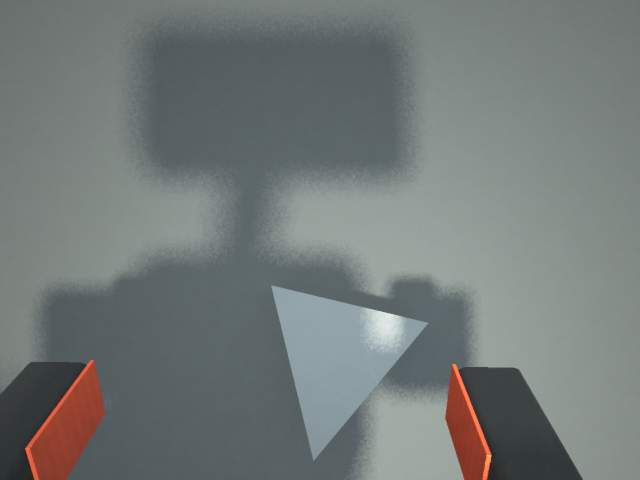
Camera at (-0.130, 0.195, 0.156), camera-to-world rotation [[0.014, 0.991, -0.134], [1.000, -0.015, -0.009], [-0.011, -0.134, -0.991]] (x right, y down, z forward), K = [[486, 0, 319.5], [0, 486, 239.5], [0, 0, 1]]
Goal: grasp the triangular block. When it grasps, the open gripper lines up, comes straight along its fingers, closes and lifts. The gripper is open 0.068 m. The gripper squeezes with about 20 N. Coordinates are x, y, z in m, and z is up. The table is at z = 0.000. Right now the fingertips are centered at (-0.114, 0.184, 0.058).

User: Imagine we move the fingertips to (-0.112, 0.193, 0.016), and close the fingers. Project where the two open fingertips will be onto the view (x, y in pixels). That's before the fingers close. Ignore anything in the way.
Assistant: (199, 369) and (443, 372)

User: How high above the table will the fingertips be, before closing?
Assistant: 0.016 m

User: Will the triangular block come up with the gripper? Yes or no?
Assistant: No
